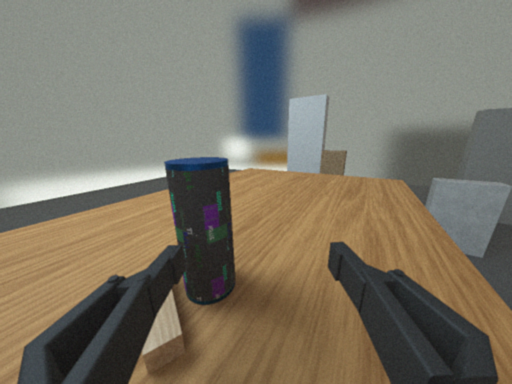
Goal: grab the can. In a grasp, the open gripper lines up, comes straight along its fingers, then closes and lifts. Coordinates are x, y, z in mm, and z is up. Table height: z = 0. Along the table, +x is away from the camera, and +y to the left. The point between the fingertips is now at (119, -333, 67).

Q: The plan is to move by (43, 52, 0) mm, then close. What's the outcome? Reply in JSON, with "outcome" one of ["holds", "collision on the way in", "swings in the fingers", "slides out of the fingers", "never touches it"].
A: {"outcome": "holds"}

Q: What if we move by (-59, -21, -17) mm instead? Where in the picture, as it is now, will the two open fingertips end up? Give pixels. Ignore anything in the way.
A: (184, 373) and (423, 367)

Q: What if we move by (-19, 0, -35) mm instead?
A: (180, 317) and (334, 313)

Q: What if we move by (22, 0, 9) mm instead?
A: (192, 231) and (319, 229)

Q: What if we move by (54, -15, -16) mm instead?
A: (219, 237) and (321, 235)
